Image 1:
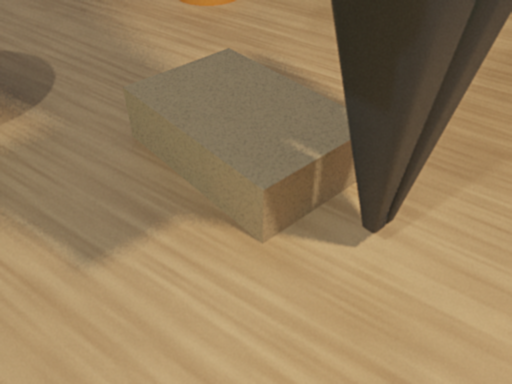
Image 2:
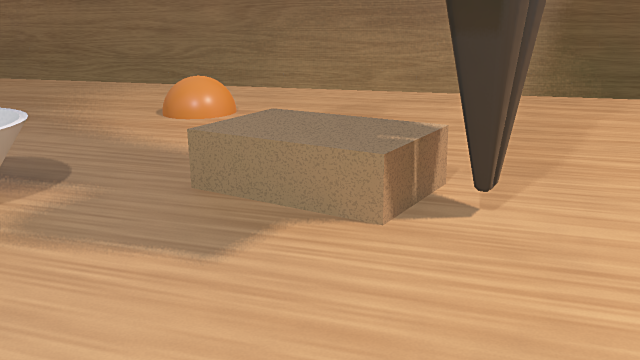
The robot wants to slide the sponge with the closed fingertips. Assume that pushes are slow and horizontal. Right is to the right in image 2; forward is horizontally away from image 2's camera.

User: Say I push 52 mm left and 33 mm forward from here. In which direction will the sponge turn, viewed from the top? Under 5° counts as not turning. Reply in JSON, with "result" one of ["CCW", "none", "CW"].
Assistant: {"result": "none"}
